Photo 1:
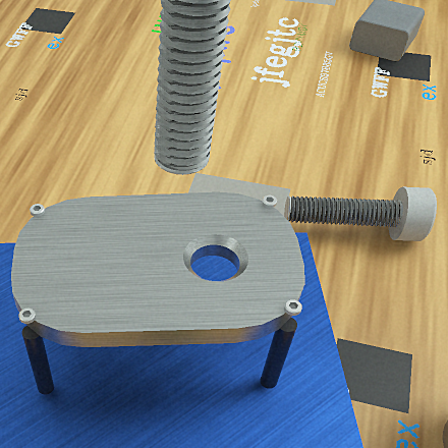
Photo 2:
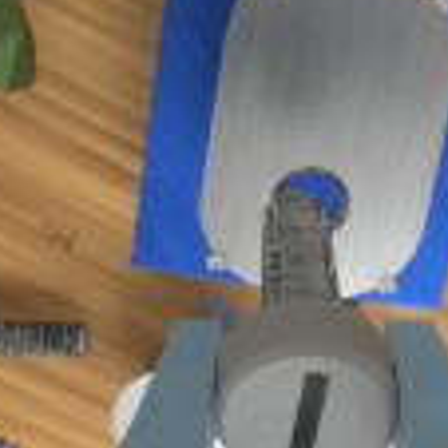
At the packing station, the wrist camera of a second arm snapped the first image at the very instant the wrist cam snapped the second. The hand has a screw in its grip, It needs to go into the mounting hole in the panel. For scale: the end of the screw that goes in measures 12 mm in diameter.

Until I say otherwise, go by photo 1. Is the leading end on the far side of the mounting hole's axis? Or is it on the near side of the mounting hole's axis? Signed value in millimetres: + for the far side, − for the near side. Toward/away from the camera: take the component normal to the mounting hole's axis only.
-7.0
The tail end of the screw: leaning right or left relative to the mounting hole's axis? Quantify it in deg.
Right, 1.4°
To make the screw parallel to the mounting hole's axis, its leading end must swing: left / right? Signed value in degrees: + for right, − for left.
1.4
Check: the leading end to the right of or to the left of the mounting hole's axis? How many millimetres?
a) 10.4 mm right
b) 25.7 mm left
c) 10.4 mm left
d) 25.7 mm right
c
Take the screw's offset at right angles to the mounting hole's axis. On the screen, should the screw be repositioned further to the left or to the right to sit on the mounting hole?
It should be repositioned further to the right.
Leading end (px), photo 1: [181, 158]
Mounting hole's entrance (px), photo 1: [215, 257]
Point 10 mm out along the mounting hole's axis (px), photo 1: [219, 229]
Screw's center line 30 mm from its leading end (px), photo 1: [195, 7]
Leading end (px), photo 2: [296, 218]
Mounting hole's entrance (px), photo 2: [310, 203]
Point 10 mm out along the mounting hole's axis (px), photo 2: [311, 222]
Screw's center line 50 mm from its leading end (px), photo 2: [304, 377]
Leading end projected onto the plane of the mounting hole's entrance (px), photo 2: [295, 151]
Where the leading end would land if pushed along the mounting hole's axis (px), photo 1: [173, 273]
